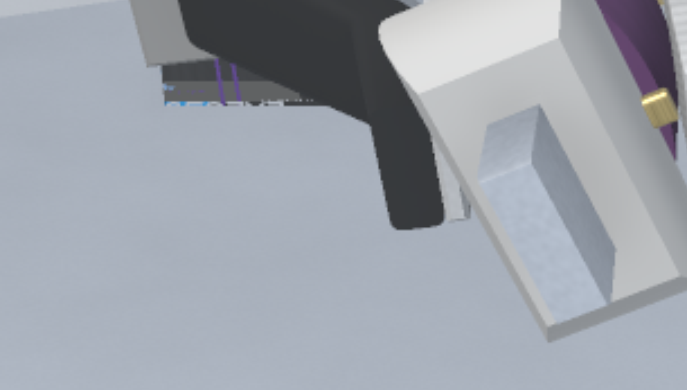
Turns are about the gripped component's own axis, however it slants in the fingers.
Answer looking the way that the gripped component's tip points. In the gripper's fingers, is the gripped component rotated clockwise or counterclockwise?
Clockwise
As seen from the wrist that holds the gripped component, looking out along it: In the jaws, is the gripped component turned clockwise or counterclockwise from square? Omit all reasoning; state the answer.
Clockwise
